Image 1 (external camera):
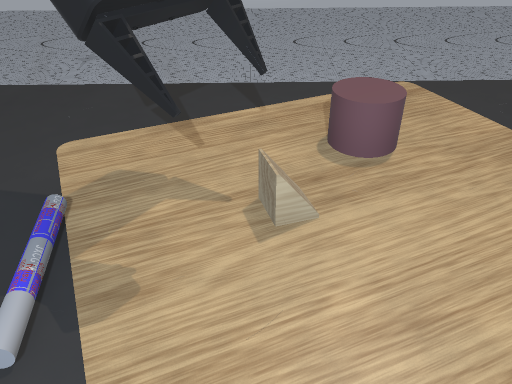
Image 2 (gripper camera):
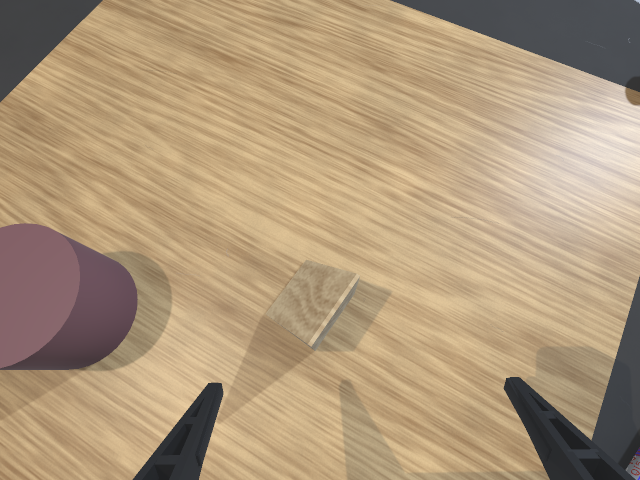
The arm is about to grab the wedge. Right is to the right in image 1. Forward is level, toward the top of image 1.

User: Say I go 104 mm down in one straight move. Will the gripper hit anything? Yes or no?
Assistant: Yes
